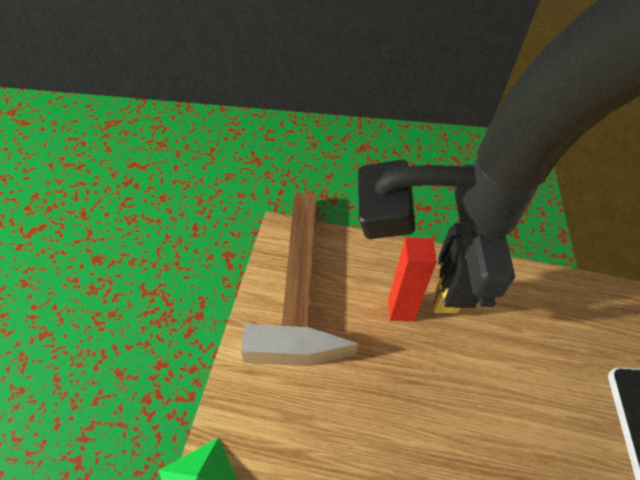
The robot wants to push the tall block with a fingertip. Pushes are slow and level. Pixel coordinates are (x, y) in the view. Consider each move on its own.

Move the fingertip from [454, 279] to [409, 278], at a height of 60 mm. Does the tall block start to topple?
Yes

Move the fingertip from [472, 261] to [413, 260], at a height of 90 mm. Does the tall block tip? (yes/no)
yes
